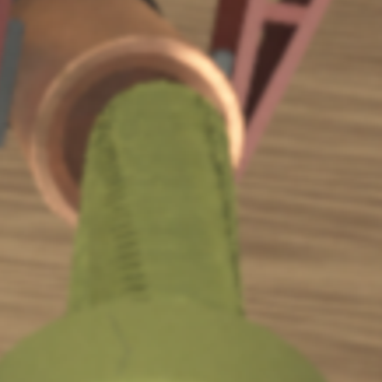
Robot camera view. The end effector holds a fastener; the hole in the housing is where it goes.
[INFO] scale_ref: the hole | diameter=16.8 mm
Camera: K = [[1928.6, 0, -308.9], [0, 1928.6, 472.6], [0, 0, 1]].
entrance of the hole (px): [137, 143]
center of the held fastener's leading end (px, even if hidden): [158, 147]
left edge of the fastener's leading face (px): [94, 144]
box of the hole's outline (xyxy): [64, 69, 211, 215]
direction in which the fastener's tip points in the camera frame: [0.22, -0.45, 0.87]
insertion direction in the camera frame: [0.07, -0.36, 0.93]
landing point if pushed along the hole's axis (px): [155, 143]
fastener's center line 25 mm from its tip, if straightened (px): [198, 198]
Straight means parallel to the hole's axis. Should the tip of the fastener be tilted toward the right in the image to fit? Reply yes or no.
no
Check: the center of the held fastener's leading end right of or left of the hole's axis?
right
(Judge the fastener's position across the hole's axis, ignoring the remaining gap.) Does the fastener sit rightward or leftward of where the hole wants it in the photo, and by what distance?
Rightward, 2.0 mm
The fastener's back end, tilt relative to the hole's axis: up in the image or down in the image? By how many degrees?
6.1° down
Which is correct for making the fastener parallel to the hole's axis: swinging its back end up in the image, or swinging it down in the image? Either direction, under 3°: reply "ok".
up
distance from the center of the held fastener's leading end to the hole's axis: 2.0 mm
